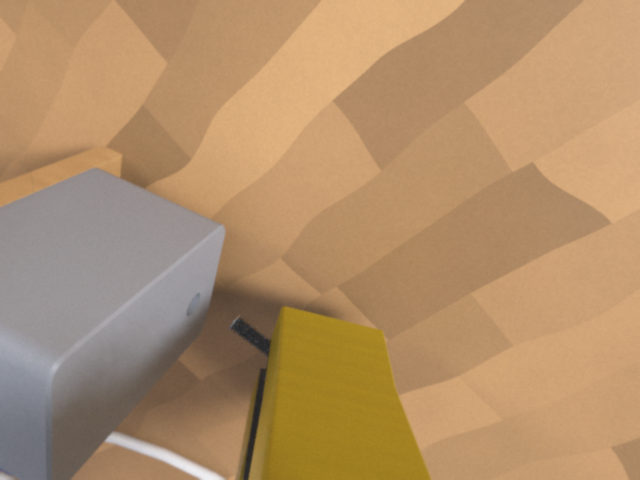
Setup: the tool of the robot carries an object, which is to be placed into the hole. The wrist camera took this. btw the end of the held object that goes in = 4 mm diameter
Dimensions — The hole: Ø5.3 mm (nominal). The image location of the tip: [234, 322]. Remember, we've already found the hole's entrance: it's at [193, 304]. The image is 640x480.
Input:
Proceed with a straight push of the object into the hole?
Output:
No. Tilt the object's tail end 11° toward the top of the picture and 9° nearer to the camera, pivoting on its tip. Then push it straight in.

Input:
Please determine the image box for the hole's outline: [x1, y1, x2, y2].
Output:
[186, 293, 200, 316]

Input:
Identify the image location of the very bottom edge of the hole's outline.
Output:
[187, 315]

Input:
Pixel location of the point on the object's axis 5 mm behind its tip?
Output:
[253, 336]

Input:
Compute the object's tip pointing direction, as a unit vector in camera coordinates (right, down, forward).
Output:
[-0.80, -0.60, 0.03]

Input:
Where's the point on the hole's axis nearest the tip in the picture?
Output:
[233, 323]

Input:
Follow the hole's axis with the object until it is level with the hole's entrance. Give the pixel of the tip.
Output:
[194, 302]
